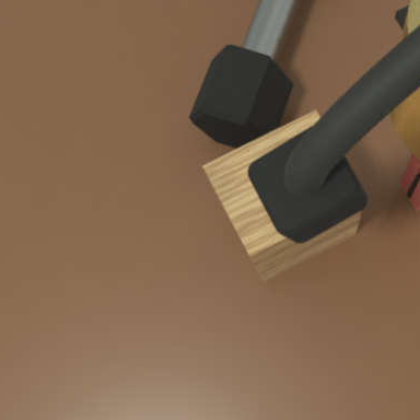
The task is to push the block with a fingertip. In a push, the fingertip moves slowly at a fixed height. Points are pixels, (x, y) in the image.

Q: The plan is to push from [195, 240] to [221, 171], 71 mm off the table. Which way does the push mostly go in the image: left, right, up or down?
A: up

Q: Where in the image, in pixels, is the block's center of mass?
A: [287, 203]

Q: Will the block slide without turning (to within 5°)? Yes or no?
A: No
